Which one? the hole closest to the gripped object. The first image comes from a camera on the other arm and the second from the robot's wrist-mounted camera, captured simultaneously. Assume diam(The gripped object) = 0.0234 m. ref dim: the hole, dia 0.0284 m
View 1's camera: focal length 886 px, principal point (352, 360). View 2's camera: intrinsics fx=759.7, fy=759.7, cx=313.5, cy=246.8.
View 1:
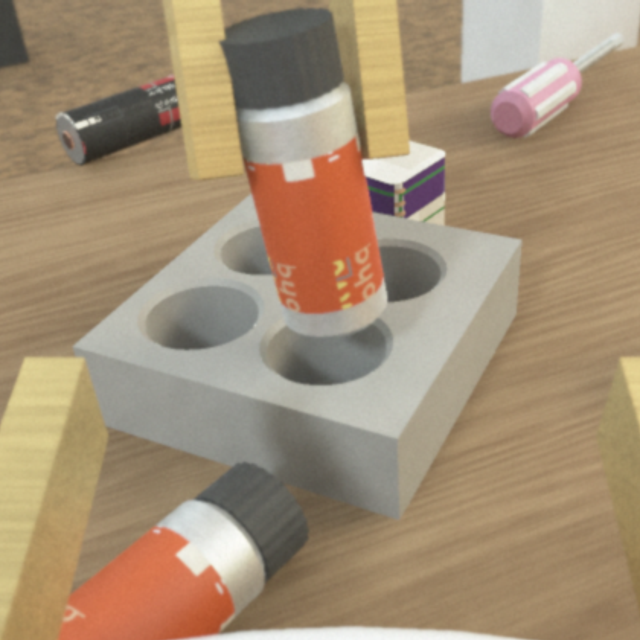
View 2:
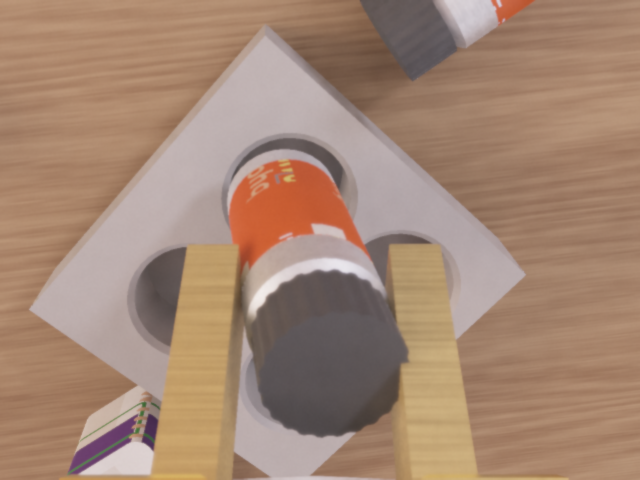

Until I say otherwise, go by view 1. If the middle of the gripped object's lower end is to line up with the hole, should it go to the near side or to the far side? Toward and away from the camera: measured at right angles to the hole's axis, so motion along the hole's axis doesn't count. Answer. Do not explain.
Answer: Far side
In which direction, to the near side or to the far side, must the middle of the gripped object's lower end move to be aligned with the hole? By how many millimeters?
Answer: 3.4 mm to the far side
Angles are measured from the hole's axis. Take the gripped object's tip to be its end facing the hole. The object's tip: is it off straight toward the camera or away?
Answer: Toward, by 4°.
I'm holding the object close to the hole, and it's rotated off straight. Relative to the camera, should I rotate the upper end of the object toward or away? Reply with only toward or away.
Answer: toward
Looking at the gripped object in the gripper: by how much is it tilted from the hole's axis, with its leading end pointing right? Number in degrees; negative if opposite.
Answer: +7
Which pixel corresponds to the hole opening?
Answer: (326, 343)
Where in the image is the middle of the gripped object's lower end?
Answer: (337, 314)
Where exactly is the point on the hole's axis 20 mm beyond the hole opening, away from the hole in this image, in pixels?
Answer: (320, 270)
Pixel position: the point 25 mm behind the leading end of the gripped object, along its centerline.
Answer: (314, 213)
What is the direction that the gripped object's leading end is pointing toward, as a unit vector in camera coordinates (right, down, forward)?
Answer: [0.18, 0.82, 0.55]
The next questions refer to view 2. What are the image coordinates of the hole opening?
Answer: (290, 199)
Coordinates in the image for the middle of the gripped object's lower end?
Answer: (281, 197)
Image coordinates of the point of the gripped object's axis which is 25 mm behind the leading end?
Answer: (297, 251)
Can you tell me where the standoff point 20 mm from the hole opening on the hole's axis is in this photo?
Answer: (292, 230)
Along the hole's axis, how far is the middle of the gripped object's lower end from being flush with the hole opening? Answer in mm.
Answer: 10.1 mm
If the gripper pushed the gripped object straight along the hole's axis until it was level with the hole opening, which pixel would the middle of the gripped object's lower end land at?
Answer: (280, 183)
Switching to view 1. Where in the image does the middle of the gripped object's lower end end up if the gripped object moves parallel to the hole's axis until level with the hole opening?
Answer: (339, 350)
